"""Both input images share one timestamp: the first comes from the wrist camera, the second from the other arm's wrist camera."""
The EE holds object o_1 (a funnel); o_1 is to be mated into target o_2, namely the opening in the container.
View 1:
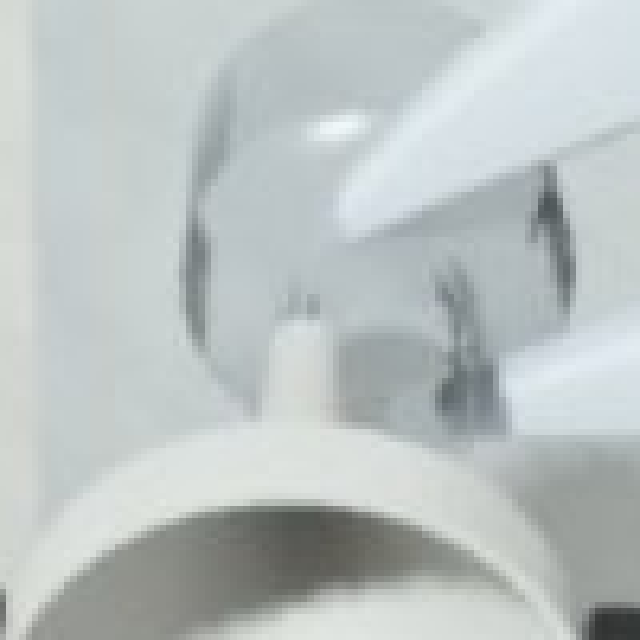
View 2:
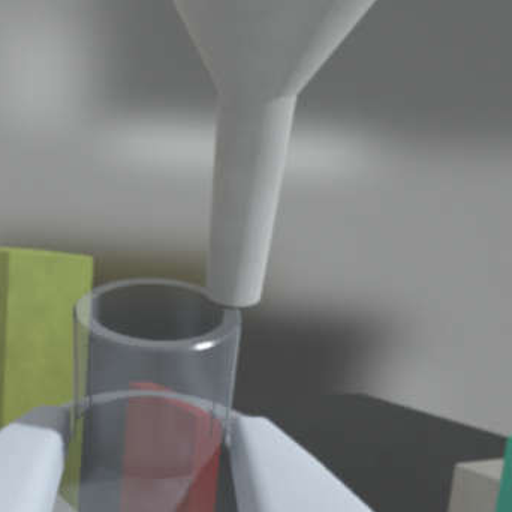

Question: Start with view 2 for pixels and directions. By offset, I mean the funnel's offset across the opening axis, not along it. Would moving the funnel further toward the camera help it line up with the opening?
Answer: Yes
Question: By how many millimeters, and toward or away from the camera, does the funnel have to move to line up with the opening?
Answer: 5 mm toward the camera.
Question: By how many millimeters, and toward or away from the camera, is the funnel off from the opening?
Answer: 5 mm away from the camera.
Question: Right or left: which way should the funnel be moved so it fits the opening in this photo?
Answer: left
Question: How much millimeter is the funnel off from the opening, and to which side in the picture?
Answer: 10 mm to the right
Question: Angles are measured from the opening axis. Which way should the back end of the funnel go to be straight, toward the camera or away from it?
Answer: Toward the camera, by 2°.
